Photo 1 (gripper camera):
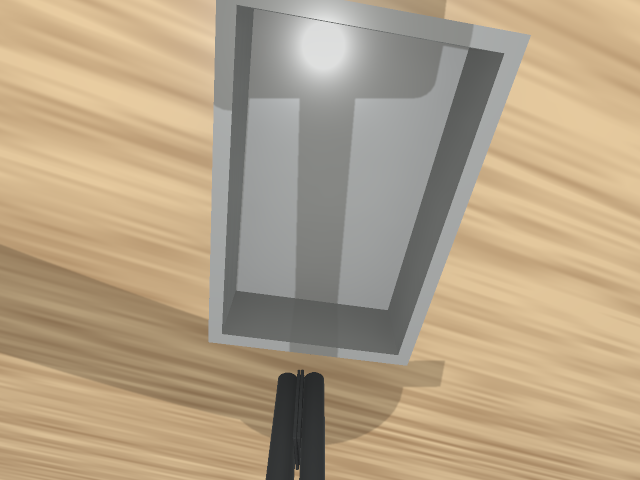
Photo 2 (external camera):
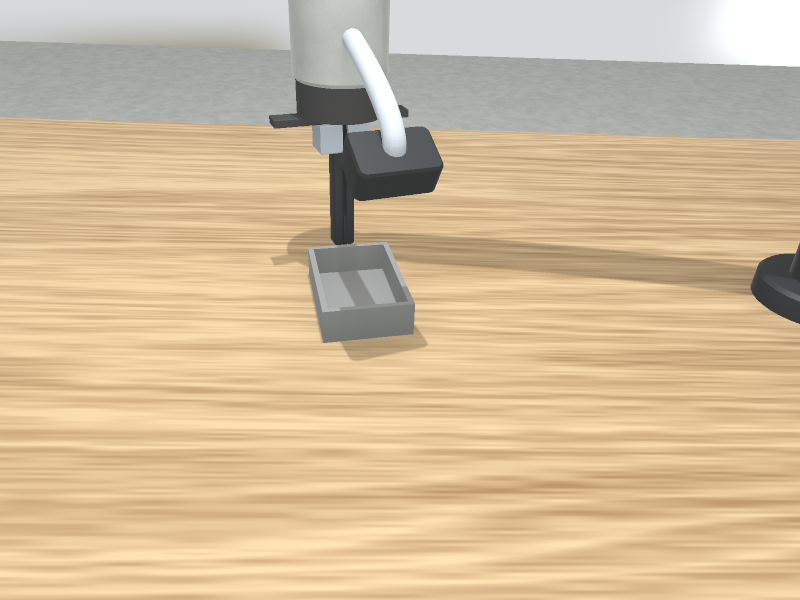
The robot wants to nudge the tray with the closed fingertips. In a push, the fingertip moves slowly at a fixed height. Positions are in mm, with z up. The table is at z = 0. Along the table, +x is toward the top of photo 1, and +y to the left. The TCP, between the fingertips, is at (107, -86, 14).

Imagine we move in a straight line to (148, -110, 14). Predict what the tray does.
It slides, and turns counterclockwise by about 15° (seen from above).
